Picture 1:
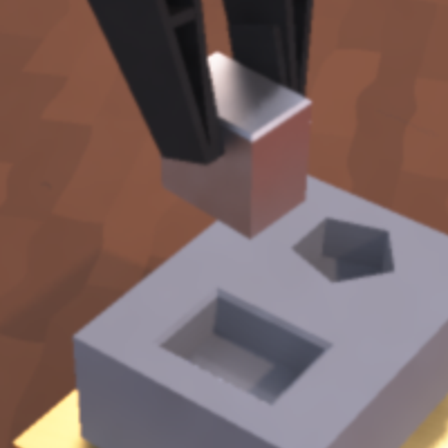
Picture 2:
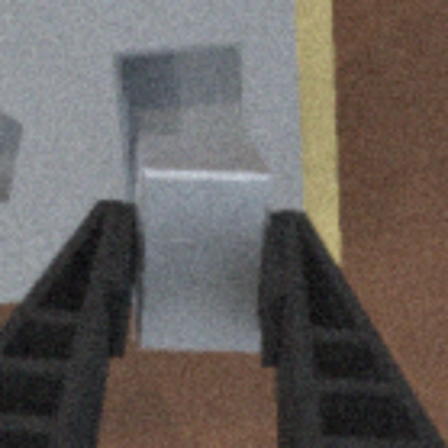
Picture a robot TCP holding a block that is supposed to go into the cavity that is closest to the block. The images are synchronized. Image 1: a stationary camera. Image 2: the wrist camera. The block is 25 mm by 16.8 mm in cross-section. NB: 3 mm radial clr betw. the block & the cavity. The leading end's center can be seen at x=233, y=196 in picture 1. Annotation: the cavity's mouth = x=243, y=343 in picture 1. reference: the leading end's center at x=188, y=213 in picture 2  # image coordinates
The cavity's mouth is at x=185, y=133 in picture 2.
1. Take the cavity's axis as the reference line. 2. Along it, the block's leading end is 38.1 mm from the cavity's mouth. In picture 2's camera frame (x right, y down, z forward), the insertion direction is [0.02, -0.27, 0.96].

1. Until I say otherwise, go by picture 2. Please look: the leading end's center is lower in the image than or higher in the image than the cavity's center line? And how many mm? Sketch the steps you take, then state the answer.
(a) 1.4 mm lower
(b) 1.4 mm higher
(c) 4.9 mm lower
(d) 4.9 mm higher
Leading end at x=188, y=213, cavity at x=185, y=133
Gap along the axis ≈ 38.1 mm
Pushed straight in, it lands at x=187, y=157
Its miss has a component of 24.7 px down in the image
Scale that way ≈ 5.01 px/mm
Offset = 24.7 / 5.01 = 4.9 mm
Answer: c

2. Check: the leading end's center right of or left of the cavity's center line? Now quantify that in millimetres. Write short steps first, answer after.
Leading end at x=188, y=213, cavity at x=185, y=133
Gap along the axis ≈ 38.1 mm
Pushed straight in, it lands at x=187, y=157
Its miss has a component of 2.5 px right
Scale that way ≈ 5.13 px/mm
Offset = 2.5 / 5.13 = 0.5 mm
Answer: 0.5 mm right

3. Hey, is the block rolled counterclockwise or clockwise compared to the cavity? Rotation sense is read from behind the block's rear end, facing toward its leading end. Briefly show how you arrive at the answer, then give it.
Across its leading end, its midline runs from x=140, y=211 to x=237, y=214
Matched to the cavity, that would run from x=140, y=217 to x=237, y=208
So it's rolled about 7° clockwise
Answer: Clockwise
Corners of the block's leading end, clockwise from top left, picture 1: x=167, y=189, x=217, y=156, x=300, y=203, x=250, y=239
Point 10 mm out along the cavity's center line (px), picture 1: x=245, y=310
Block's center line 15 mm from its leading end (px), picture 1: x=233, y=135
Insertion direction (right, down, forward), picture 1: [-0.01, 0.66, 0.75]
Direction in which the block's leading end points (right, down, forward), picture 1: [0.03, 0.62, 0.78]
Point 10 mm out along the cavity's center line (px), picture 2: x=185, y=144
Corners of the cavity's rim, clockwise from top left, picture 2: x=119, y=58, x=239, y=48, x=249, y=205, x=134, y=213
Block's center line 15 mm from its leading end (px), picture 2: x=196, y=242
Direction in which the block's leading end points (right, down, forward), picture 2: [-0.04, -0.27, 0.96]
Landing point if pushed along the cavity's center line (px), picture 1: x=225, y=335

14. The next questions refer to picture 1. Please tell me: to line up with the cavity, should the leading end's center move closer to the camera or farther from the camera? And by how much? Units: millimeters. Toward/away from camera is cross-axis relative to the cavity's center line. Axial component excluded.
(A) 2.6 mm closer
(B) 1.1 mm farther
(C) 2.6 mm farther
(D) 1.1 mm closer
A

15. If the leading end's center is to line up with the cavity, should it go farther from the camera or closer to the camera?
Closer
